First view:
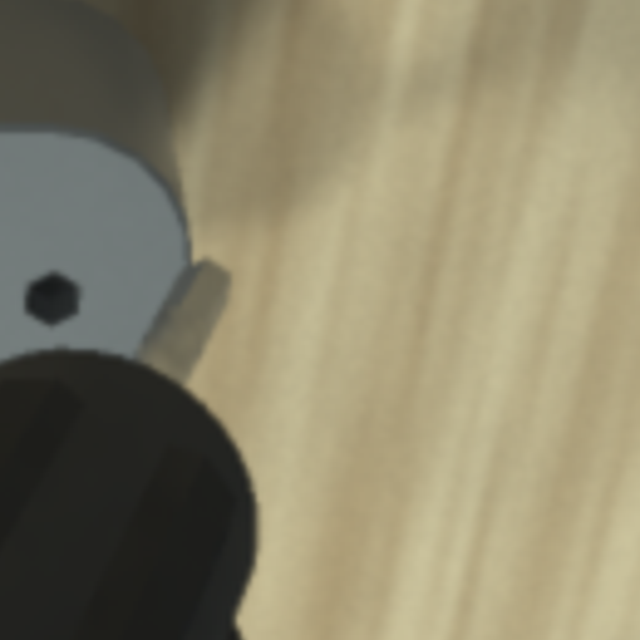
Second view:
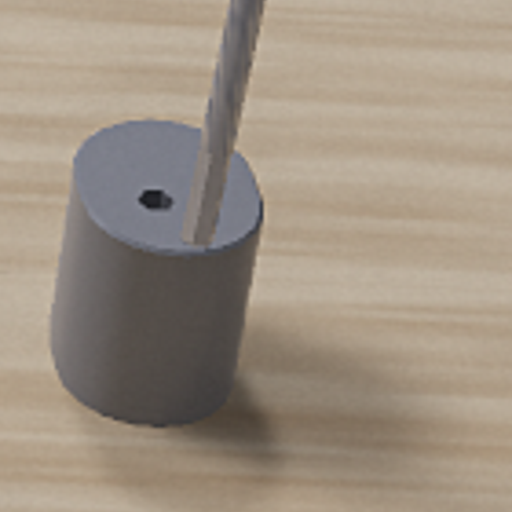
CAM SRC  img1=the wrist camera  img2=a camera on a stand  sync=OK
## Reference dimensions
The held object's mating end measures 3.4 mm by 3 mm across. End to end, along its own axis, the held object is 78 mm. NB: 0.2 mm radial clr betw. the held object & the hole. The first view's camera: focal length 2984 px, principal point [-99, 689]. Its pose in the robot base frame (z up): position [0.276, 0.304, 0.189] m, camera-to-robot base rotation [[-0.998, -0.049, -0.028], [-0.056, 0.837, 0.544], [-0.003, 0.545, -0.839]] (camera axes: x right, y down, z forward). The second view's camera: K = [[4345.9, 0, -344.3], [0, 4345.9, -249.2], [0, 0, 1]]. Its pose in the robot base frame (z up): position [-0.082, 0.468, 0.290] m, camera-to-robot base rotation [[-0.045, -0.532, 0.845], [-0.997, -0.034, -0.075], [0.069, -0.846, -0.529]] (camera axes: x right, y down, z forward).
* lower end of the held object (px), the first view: [206, 283]
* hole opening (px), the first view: [52, 299]
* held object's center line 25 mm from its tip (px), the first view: [129, 427]
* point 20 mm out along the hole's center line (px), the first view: [66, 456]
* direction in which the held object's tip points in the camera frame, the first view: [0.25, -0.42, 0.87]
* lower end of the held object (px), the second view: [196, 241]
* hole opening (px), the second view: [156, 200]
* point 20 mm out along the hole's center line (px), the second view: [182, 40]
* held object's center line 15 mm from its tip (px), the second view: [225, 102]
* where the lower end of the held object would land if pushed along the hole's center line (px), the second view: [193, 257]
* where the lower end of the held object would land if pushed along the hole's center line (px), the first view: [203, 269]

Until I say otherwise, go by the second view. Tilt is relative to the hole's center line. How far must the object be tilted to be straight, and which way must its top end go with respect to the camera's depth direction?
16 degrees, top end toward the camera

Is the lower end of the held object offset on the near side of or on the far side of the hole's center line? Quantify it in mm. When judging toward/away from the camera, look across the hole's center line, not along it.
8.1 mm to the near side

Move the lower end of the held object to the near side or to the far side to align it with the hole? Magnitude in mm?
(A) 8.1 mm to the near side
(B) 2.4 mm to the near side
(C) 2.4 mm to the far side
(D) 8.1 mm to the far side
D

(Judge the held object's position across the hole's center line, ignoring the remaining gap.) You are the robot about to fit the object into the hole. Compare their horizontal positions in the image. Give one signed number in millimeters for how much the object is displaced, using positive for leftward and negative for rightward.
-4.6 mm

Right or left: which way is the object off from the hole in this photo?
It's off to the right.

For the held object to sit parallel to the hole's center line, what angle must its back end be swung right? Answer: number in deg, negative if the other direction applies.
-2
